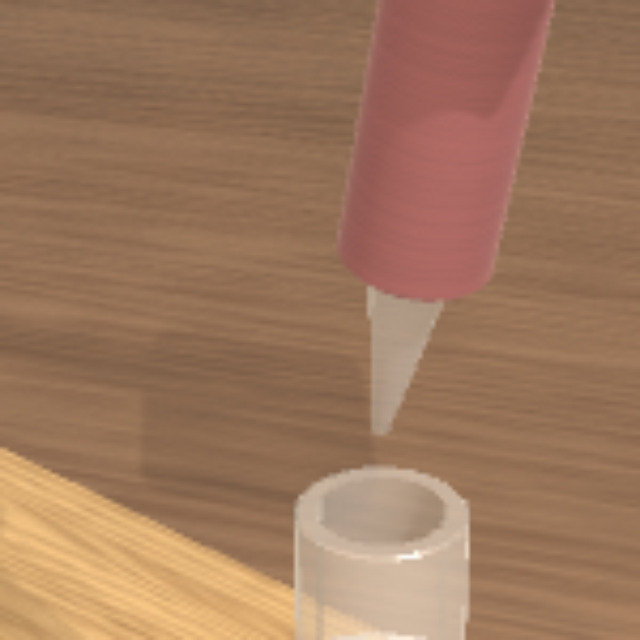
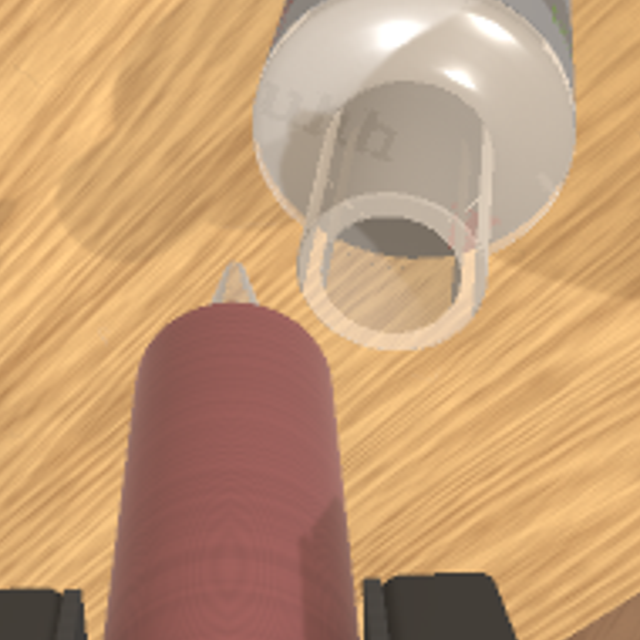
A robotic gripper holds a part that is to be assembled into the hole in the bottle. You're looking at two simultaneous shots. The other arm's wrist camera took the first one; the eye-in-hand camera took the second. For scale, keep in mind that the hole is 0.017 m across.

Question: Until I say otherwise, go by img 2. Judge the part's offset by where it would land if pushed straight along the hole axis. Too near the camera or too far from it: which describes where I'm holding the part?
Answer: Too far from it.
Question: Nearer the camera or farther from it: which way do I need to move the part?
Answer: Nearer the camera.
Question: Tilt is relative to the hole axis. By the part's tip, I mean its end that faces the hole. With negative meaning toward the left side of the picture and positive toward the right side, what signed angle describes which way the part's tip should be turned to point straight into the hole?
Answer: +8°
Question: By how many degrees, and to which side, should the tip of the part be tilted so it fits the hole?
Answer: 8° to the right
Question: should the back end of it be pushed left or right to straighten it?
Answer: left
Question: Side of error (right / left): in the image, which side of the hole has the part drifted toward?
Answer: Left
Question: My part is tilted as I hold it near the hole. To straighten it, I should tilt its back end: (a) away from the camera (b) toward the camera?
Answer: a
